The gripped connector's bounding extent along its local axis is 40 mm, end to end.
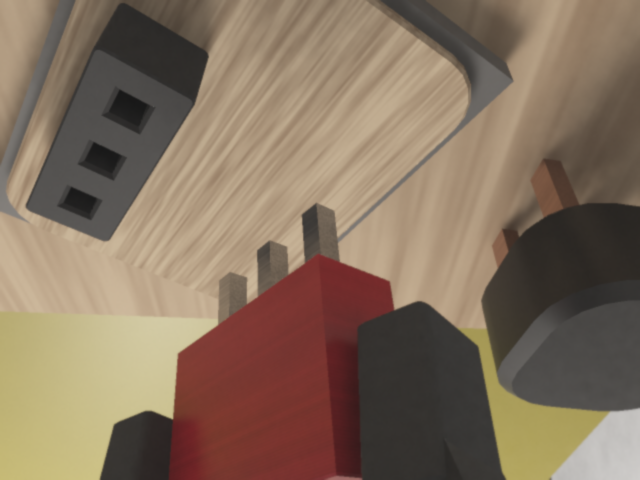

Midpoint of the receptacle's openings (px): (102, 160)
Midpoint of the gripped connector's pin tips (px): (272, 248)
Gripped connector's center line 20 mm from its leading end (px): (275, 362)
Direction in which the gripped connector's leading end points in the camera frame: [-0.07, -0.83, 0.55]
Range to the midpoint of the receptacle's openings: 10.1 cm
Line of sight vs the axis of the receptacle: 44°
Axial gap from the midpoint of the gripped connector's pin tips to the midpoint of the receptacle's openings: 10.5 mm
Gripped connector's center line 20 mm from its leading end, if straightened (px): (261, 353)
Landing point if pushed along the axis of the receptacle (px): (276, 204)
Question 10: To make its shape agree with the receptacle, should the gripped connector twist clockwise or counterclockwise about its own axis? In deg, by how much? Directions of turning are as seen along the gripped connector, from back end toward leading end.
4° counterclockwise
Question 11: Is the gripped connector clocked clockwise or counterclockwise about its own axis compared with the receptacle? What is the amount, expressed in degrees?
4° clockwise
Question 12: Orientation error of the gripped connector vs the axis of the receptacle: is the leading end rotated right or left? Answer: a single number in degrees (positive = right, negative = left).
-8
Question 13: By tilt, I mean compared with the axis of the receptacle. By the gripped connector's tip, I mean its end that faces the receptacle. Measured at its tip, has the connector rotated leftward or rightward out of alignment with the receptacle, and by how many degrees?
Leftward, 8°
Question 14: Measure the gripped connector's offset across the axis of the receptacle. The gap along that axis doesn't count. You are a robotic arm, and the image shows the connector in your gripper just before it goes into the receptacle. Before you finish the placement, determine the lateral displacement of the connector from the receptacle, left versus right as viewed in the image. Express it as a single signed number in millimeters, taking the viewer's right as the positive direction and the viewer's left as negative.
+30.2 mm
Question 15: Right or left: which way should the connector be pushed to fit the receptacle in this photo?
It should be pushed to the left.
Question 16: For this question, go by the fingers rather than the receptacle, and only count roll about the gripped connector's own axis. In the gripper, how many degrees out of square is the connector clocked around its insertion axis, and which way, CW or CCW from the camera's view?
11° CCW
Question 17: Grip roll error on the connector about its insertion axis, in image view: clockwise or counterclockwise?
counterclockwise
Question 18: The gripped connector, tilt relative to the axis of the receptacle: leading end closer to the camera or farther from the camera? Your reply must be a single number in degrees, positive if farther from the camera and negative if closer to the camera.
-7
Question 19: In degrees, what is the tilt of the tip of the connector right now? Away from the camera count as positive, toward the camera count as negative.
-7°
